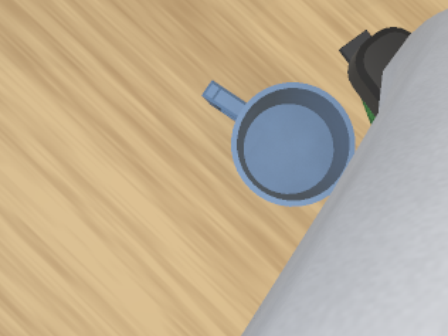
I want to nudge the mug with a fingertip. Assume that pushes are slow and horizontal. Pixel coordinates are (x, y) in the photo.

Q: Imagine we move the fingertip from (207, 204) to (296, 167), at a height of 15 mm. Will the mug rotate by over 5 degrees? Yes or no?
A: Yes
